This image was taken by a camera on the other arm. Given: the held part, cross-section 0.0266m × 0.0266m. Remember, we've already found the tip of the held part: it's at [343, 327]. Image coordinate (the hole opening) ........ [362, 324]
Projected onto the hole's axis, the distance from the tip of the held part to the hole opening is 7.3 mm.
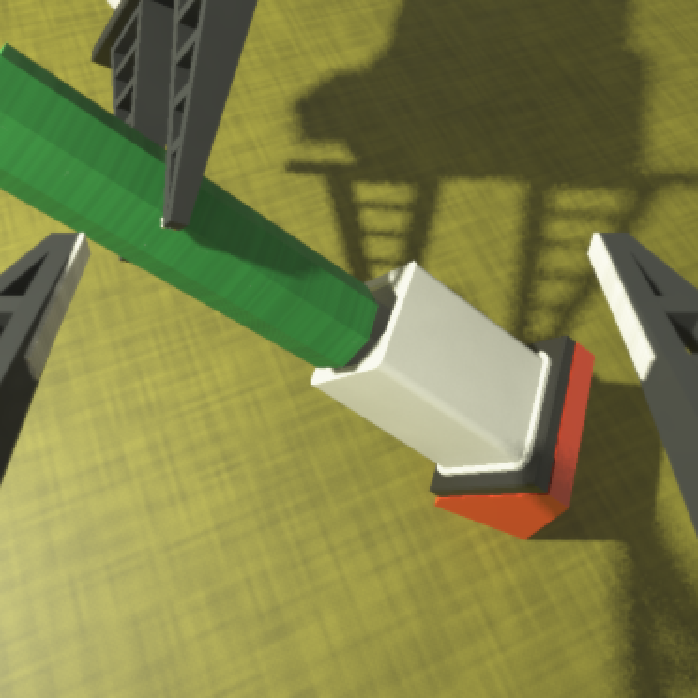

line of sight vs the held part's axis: 56.3°
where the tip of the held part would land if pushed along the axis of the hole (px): [361, 339]
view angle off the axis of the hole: 65.3°
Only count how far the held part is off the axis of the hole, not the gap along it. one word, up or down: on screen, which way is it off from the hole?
down
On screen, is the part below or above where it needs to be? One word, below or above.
below
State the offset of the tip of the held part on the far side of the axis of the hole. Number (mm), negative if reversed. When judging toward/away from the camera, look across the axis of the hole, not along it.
-5.8
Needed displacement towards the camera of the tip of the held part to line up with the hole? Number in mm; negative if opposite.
-5.8
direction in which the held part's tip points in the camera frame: [0.71, 0.49, 0.50]
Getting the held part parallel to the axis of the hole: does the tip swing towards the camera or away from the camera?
towards
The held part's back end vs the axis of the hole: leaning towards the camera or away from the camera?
towards
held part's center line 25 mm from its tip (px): [280, 288]
